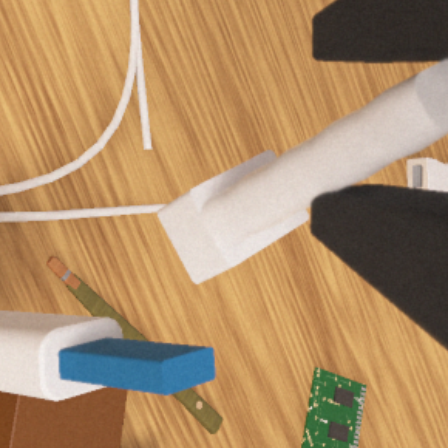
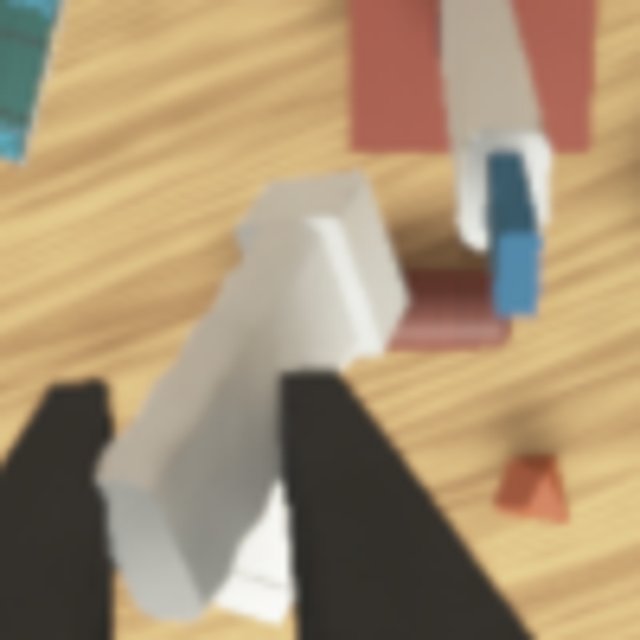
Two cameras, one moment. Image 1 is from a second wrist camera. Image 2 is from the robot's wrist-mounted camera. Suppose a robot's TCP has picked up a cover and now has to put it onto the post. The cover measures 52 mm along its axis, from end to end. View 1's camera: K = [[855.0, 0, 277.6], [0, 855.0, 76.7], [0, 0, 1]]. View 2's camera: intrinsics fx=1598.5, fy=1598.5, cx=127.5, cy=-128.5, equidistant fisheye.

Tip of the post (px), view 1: [189, 370]
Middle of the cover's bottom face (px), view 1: [216, 224]
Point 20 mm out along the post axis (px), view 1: [292, 382]
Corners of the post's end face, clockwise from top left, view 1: [161, 361], [213, 346], [215, 379], [163, 396]
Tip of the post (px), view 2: [519, 276]
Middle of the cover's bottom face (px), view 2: [337, 243]
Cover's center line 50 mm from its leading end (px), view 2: [154, 539]
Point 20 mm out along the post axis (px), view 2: [533, 360]
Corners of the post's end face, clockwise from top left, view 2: [500, 234], [543, 233], [537, 317], [495, 317]
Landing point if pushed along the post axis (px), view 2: [338, 233]
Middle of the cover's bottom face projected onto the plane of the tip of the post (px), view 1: [205, 225]
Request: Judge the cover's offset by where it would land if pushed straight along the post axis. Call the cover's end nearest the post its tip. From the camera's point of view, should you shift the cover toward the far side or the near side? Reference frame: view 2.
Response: The far side
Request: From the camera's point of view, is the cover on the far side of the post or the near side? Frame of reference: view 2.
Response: The near side
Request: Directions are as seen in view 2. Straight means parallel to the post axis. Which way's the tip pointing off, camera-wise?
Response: Toward the camera.
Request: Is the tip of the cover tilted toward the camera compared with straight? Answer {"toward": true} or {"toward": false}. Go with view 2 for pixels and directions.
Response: {"toward": true}
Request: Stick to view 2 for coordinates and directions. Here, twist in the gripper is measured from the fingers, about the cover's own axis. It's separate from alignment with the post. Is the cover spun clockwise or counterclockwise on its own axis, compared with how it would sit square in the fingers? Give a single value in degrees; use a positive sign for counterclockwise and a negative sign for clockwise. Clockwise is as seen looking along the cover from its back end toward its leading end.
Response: 18
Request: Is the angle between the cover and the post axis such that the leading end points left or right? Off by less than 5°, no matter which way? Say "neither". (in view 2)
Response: Right
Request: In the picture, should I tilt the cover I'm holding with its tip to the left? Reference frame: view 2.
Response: Yes
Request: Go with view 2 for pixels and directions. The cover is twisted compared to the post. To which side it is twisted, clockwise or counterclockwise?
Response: Counterclockwise
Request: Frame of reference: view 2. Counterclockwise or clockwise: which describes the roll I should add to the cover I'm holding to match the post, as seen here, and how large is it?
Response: Clockwise, 17°.
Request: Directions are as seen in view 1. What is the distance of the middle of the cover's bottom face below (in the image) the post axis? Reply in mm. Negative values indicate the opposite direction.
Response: -22
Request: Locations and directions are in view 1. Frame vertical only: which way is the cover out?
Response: Toward the top
